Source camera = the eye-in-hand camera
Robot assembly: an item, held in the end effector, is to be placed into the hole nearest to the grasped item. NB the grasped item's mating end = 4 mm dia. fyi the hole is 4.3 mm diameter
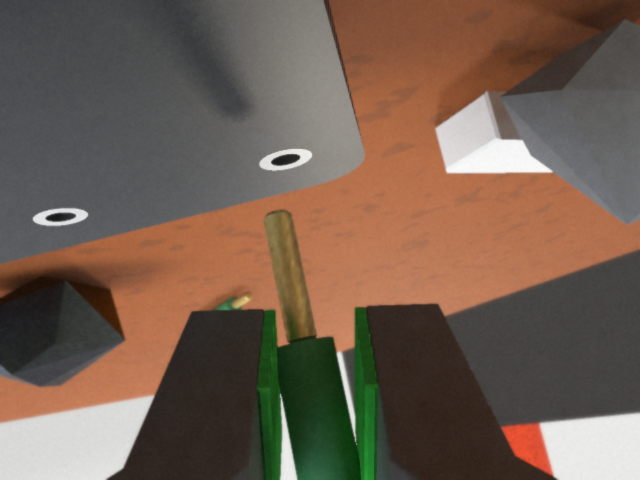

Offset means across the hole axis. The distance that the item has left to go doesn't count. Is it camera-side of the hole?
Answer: Yes.
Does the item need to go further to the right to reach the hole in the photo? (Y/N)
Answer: Y
